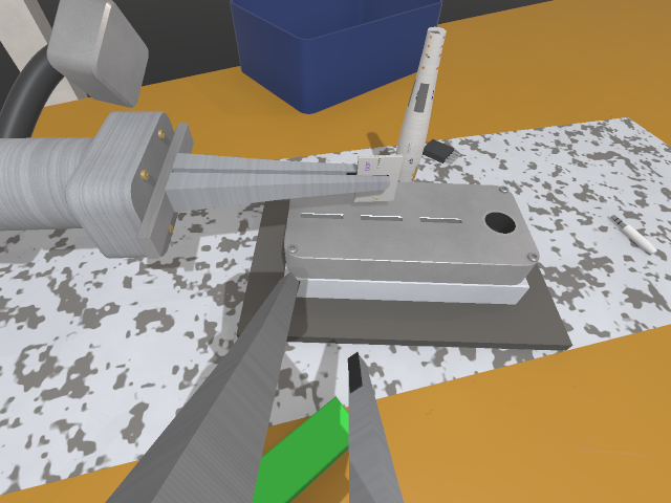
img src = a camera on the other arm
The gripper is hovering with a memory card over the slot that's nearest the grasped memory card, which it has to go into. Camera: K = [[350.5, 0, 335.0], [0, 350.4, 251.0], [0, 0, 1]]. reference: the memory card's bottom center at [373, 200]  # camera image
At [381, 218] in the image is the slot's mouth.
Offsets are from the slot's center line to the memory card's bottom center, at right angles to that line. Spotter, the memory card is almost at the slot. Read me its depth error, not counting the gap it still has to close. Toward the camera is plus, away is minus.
-5 mm
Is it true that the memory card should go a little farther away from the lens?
No
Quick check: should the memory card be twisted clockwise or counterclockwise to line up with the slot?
clockwise
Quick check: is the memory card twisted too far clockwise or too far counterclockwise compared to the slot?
counterclockwise
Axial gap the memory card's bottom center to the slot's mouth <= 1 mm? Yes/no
no
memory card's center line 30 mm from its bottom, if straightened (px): [380, 159]
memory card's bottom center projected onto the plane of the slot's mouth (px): [372, 210]
